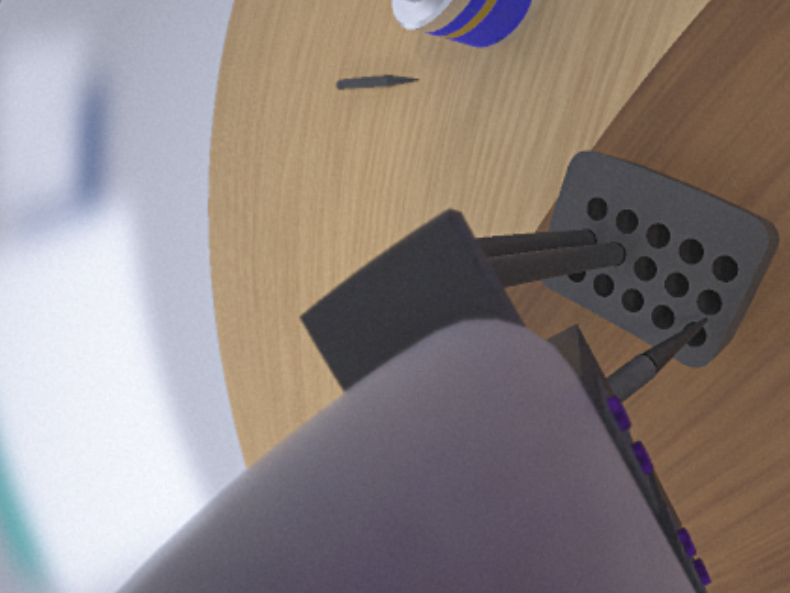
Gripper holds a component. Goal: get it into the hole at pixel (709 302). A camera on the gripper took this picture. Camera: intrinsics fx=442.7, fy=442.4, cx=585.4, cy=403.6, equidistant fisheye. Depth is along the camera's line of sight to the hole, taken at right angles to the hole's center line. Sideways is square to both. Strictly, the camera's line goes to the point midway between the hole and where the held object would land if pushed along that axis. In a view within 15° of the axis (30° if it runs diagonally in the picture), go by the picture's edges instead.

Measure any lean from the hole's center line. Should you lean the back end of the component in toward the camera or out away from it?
toward

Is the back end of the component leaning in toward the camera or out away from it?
away

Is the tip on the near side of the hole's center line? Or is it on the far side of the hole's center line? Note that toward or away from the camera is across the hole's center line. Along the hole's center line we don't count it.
far side

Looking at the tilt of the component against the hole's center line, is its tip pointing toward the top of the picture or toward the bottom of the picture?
up

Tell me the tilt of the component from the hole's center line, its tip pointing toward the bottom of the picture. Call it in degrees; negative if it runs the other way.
-5
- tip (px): x=706, y=319
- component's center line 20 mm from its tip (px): x=667, y=349
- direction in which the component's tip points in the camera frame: [0.74, -0.56, 0.38]
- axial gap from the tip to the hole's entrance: 4.5 mm
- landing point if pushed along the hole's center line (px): x=710, y=317
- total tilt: 29°
